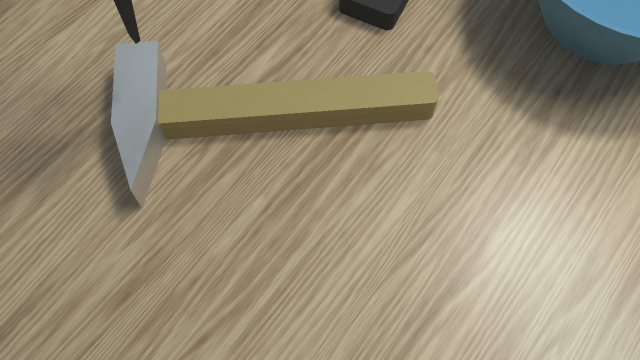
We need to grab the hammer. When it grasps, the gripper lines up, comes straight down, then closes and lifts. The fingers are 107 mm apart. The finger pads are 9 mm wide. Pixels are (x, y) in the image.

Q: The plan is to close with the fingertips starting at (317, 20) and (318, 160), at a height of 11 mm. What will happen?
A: It swings in the fingers, since they grip too far from its center of mass.
